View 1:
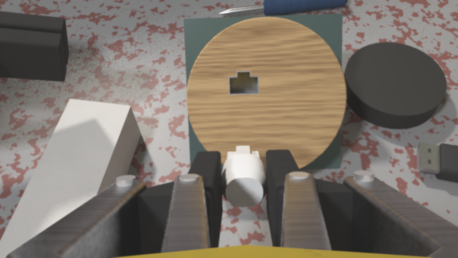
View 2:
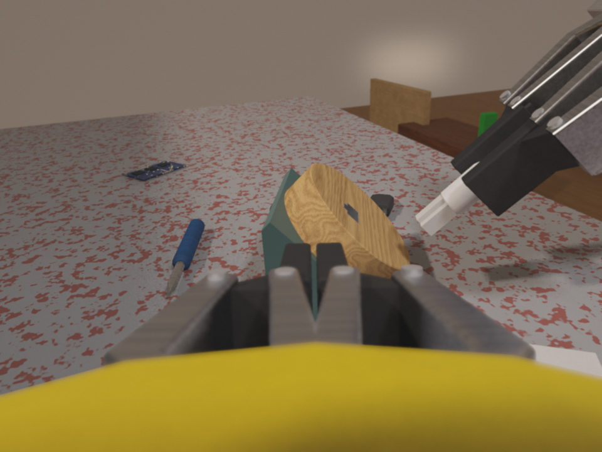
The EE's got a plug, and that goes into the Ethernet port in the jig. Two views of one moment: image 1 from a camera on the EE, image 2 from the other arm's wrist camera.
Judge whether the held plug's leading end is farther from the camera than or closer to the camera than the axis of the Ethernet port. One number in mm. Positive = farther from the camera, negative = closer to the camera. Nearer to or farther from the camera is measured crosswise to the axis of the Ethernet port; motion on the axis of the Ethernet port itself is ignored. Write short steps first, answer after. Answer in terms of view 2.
Tip at (424, 226), Ethernet port at (352, 213)
Gap along the axis ≈ 18.3 mm
Pushed straight in, it lands at (394, 250)
Its miss has a component of 5.4 px farther from the camera
Scale that way ≈ 0.62 px/mm
Offset = 5.4 / 0.62 = 8.7 mm
So: 8.7
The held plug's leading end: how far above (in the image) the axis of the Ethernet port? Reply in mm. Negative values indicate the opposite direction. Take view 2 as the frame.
-25.8
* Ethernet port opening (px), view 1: (243, 85)
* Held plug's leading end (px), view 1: (243, 159)
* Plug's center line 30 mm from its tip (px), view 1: (244, 182)
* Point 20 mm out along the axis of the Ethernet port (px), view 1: (244, 89)
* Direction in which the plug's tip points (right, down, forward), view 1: [0.02, -0.17, 0.99]
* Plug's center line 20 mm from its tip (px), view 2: (459, 196)
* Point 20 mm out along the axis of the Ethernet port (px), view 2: (384, 183)
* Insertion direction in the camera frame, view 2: [-0.66, 0.65, 0.38]
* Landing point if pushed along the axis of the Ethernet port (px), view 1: (242, 149)
